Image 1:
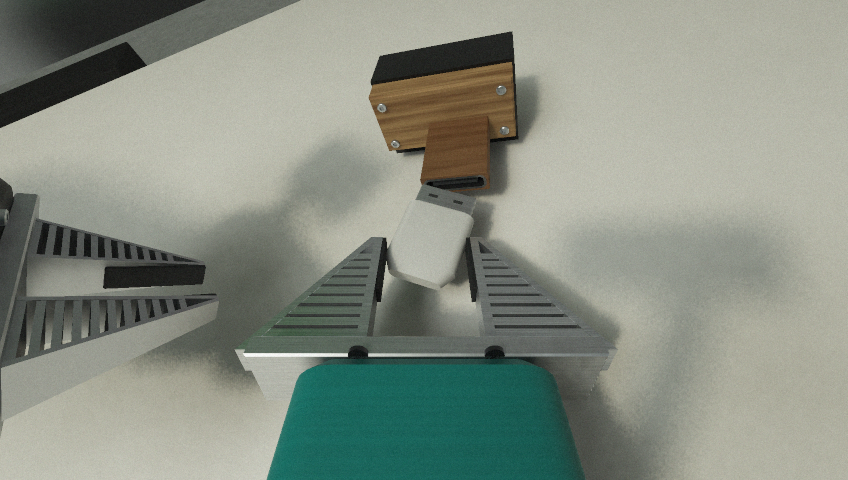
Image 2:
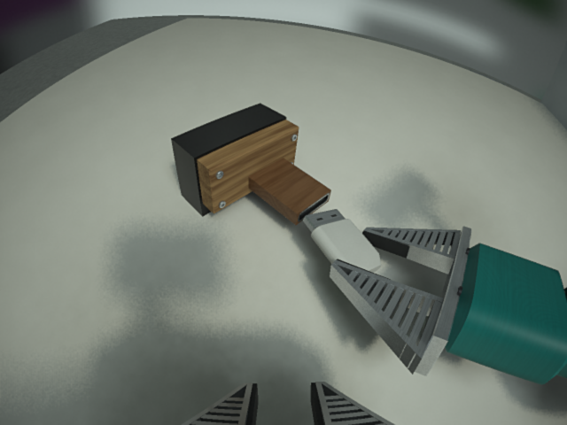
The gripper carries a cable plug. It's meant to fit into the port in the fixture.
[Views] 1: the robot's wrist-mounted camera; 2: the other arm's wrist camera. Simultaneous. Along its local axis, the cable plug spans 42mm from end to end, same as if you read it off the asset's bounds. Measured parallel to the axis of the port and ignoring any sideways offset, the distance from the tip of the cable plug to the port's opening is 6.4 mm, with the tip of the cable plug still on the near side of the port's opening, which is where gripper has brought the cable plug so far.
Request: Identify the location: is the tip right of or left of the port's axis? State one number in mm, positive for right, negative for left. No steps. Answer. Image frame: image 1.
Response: -2.2

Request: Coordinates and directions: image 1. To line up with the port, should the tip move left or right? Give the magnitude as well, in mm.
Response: Right, 2.2 mm

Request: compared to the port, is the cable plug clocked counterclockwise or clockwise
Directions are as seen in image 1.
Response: clockwise

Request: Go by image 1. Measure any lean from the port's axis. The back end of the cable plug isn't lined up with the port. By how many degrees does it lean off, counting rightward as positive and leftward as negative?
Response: -13°

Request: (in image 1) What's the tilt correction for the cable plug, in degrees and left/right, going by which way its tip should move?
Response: 13° left

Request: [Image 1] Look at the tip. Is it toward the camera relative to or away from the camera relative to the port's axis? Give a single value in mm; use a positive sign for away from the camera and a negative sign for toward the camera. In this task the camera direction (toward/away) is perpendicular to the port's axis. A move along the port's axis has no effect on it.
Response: -0.1

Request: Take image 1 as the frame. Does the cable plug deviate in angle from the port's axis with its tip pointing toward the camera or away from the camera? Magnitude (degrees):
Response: Toward, 6°

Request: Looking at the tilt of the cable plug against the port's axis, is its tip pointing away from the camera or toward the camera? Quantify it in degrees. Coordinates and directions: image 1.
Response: Toward, 6°
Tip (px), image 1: (448, 193)
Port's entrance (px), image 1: (454, 183)
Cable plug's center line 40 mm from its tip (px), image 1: (416, 274)
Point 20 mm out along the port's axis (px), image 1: (452, 218)
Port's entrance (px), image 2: (314, 207)
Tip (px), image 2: (320, 214)
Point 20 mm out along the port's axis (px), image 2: (341, 227)
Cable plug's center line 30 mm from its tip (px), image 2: (353, 254)
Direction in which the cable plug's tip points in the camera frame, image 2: [-0.50, -0.68, 0.53]
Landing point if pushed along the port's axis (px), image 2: (311, 208)
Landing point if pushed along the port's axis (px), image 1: (449, 183)

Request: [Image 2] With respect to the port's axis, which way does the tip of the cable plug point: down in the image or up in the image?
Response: Up
